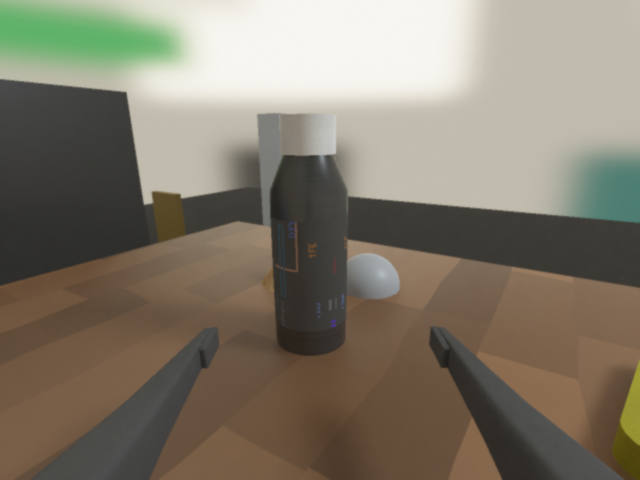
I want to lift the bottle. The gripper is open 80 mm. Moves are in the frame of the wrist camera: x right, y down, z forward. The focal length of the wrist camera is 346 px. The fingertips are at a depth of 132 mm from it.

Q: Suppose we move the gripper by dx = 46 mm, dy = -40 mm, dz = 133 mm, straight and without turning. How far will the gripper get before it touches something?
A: About 57 mm

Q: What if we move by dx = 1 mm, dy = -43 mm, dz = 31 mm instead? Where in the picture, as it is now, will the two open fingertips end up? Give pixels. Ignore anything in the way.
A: [239, 226] and [409, 225]

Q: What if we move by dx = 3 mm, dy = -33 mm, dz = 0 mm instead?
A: [225, 247] and [436, 246]

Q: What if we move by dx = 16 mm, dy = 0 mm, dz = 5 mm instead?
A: [264, 332] and [467, 331]

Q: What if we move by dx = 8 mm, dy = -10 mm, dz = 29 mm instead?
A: [254, 297] and [427, 296]

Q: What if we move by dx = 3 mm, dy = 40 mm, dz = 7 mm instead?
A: [232, 430] and [432, 430]

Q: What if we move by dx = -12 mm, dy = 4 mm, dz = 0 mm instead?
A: [188, 345] and [398, 344]

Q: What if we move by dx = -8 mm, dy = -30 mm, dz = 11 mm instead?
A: [207, 256] and [400, 255]
